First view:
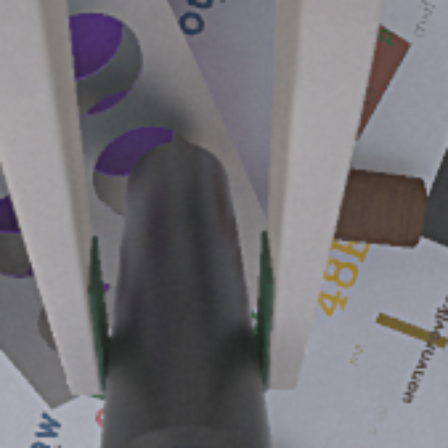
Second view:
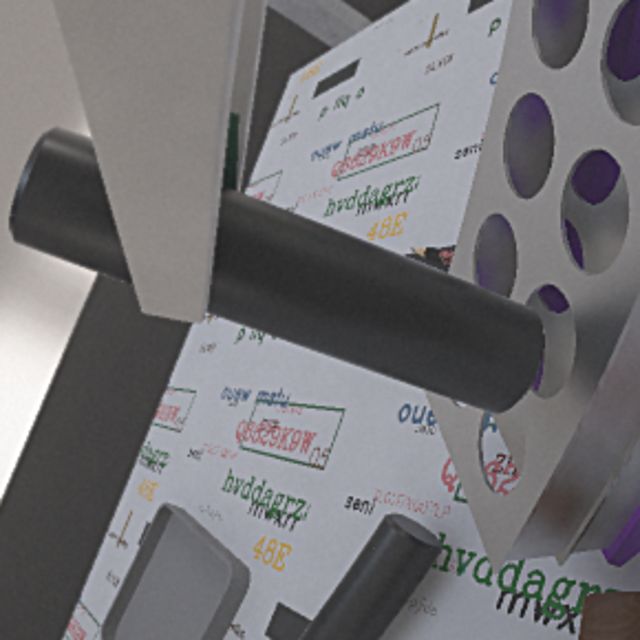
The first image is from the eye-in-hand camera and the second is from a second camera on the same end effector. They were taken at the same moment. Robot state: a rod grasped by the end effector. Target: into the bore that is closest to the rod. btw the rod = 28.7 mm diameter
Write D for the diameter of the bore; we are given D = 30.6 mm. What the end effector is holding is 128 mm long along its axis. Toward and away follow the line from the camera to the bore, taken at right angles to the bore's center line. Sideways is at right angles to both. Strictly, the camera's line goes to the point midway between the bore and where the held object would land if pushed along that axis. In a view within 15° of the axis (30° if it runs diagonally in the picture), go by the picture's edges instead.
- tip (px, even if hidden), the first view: (178, 188)
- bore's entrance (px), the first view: (145, 173)
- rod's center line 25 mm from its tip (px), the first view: (179, 225)
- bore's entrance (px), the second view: (545, 341)
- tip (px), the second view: (516, 362)
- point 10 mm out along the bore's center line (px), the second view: (513, 341)
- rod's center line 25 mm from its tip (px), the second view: (435, 331)
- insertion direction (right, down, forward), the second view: [1.00, 0.04, 0.05]
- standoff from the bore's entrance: 11.3 mm
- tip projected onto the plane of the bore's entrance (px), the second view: (552, 361)
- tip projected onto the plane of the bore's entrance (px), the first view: (167, 167)

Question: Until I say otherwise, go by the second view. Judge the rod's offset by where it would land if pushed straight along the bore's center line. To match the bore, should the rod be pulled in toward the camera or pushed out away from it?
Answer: Pushed out

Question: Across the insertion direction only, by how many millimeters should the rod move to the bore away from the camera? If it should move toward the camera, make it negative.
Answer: +3.9 mm

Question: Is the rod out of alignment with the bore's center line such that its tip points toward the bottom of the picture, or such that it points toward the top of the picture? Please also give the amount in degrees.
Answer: 18° down

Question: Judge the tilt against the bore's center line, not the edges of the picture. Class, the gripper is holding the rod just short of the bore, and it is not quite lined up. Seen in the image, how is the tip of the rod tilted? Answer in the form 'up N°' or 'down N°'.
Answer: down 18°

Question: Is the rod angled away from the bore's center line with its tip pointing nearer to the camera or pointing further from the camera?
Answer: further

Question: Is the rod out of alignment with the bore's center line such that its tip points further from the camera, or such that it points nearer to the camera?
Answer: further

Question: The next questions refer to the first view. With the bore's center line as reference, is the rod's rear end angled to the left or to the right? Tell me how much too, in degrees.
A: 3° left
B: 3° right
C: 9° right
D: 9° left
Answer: D

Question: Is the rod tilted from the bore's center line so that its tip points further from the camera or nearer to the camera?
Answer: further

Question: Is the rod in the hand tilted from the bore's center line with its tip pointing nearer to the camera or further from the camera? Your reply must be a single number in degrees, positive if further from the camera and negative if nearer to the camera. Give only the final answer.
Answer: 15
